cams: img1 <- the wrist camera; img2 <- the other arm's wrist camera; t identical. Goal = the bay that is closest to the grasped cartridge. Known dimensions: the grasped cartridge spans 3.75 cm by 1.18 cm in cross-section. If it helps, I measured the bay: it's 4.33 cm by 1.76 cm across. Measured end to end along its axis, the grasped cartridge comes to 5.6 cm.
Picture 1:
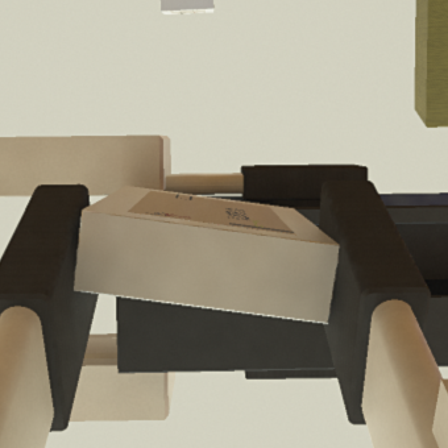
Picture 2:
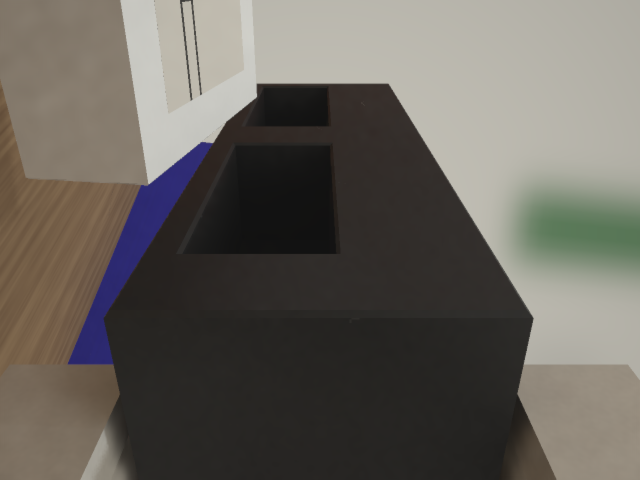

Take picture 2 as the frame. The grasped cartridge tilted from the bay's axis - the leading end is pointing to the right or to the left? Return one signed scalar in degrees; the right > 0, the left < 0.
0
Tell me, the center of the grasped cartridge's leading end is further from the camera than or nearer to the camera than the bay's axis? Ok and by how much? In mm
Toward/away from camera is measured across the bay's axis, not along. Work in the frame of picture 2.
9 mm nearer
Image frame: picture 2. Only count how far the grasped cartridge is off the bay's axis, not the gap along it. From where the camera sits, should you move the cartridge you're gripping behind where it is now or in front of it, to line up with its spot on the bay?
Behind
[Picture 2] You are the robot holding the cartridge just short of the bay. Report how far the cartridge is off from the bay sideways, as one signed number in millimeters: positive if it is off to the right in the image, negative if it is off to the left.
-13 mm
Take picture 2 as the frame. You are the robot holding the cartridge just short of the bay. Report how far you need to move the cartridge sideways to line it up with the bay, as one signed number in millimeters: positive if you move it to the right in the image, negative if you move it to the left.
+13 mm
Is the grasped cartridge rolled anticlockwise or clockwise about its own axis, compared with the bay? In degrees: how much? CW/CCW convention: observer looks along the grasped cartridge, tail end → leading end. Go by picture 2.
9° clockwise
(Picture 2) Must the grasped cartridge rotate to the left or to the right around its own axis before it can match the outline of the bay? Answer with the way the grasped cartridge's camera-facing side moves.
right
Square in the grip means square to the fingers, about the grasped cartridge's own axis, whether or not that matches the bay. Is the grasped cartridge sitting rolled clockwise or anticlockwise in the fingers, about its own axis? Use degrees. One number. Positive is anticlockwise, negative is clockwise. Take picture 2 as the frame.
-9
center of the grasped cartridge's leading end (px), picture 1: (206, 223)
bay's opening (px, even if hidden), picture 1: (255, 262)
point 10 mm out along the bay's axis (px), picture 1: (258, 270)
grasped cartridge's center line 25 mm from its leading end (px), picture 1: (206, 238)
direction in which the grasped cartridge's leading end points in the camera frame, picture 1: [-0.03, -0.10, 0.99]
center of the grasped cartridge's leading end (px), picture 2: (169, 128)
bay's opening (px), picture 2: (273, 184)
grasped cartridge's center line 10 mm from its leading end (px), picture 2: (158, 40)
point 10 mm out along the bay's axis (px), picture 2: (270, 117)
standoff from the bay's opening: 12 mm
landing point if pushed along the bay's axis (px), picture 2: (180, 216)
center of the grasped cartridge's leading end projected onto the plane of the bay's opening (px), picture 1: (206, 217)
